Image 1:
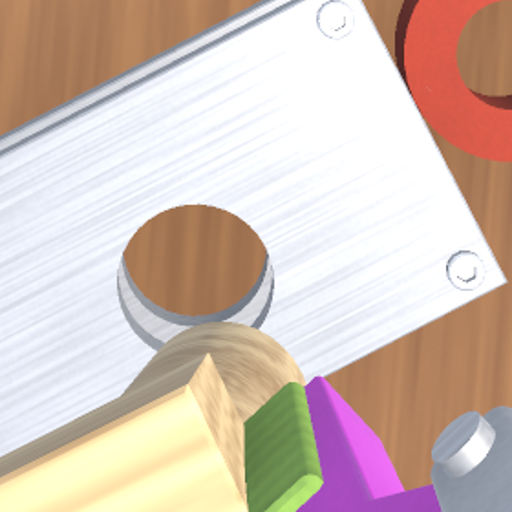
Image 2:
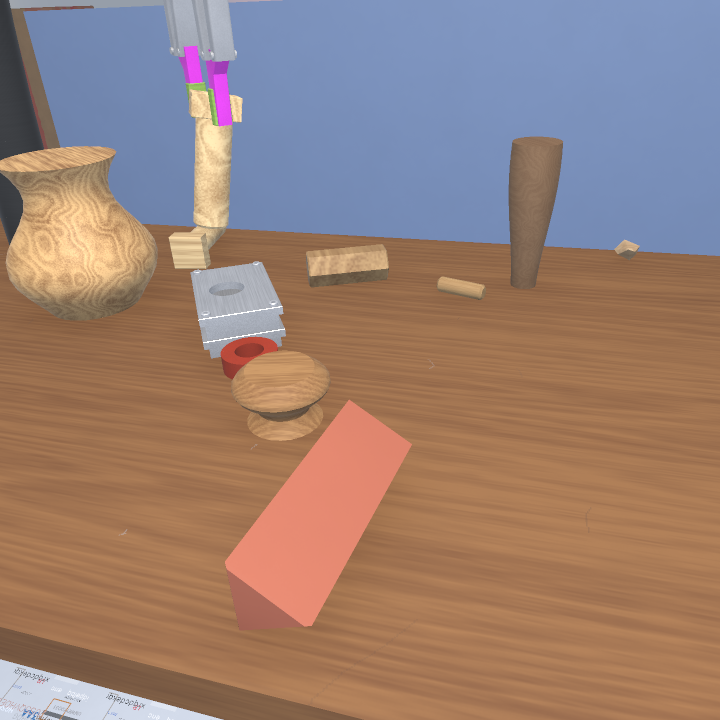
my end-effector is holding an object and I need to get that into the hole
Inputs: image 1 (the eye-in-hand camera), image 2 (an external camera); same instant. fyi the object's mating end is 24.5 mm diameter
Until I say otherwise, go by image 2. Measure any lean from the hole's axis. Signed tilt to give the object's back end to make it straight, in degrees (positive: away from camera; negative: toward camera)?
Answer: -4°
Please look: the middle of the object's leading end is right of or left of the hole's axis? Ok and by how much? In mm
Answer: 3.9 mm left
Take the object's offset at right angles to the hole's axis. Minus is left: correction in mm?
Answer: 3.9 mm
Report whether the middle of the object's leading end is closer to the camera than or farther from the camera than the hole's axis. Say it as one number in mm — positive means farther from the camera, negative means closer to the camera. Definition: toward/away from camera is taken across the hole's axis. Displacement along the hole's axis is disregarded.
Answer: -2.4
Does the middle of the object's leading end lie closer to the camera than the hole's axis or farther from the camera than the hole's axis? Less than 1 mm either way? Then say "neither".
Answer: closer
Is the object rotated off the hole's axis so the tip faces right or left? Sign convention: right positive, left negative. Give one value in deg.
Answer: -11
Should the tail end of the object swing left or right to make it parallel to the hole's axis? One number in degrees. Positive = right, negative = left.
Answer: -11
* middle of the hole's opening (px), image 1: [195, 282]
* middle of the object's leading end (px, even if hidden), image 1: [225, 410]
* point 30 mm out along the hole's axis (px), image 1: [196, 341]
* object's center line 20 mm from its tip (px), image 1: [207, 445]
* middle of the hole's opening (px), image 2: [226, 288]
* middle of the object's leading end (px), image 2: [211, 225]
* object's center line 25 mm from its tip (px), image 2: [212, 190]
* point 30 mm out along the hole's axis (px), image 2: [220, 251]
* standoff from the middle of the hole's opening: 51.0 mm
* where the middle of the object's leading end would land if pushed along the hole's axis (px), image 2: [221, 290]
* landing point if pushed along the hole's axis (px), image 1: [218, 297]
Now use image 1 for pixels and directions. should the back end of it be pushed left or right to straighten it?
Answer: right
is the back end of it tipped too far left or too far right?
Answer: left
